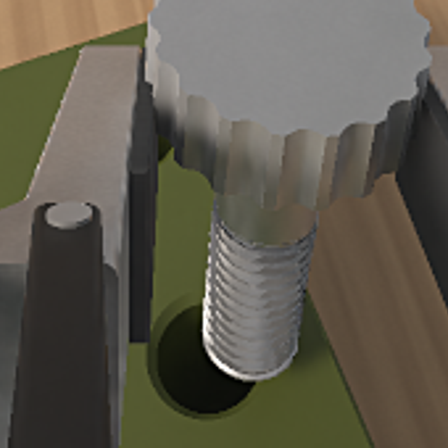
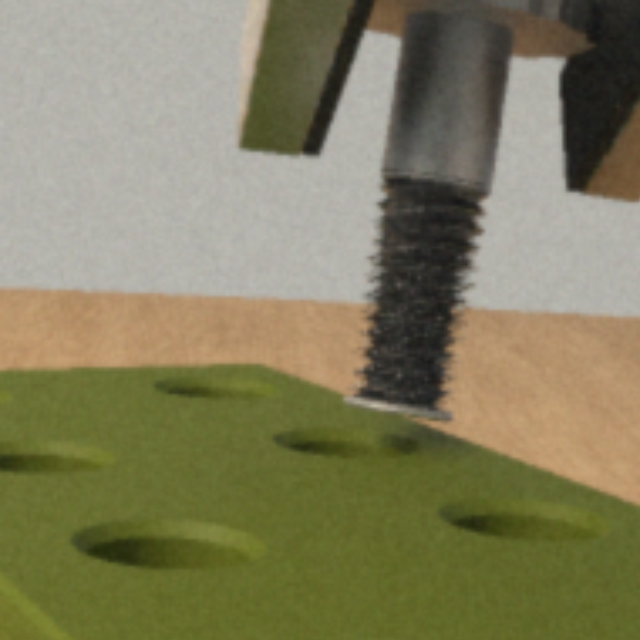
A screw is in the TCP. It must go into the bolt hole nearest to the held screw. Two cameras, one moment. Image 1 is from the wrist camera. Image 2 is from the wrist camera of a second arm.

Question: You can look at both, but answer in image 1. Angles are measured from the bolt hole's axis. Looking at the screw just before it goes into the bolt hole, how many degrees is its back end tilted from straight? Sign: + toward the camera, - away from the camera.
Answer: -6.4°
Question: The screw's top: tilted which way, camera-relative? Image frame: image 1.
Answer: Away from the camera.
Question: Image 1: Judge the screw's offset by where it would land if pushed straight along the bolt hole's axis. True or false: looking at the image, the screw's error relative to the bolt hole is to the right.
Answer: True
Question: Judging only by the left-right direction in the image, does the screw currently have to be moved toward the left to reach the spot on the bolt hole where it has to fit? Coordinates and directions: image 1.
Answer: Yes
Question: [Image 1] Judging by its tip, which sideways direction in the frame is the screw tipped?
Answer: Left
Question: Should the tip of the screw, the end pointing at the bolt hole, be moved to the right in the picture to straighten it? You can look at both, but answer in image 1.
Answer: Yes
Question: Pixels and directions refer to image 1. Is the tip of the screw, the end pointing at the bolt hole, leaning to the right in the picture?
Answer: No
